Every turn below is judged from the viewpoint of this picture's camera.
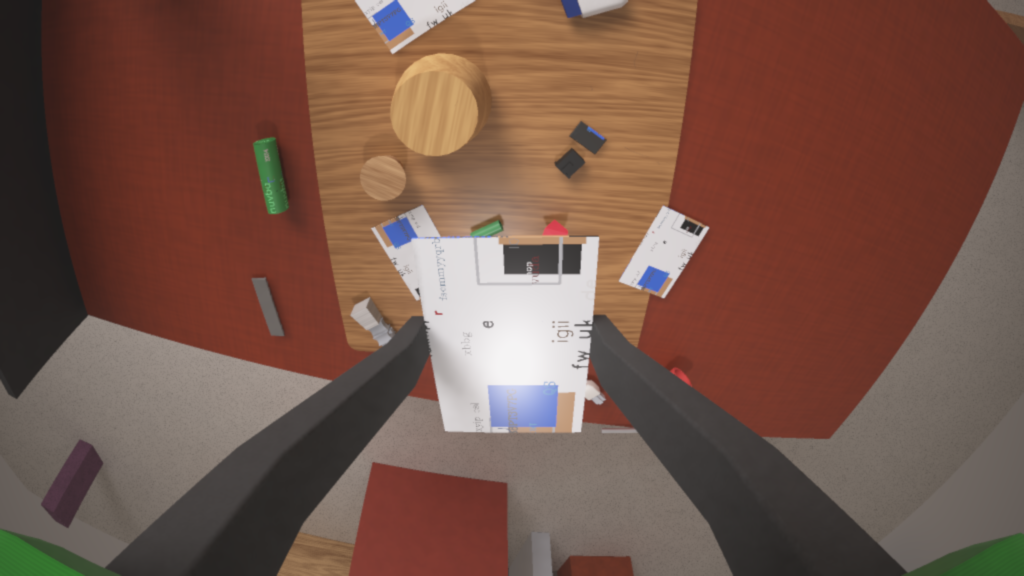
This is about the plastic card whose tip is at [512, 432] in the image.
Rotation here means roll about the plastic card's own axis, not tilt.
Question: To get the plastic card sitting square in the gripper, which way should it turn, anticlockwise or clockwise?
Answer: anticlockwise
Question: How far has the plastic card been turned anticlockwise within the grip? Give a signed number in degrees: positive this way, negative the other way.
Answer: -1.8
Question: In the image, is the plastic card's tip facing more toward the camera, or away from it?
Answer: away
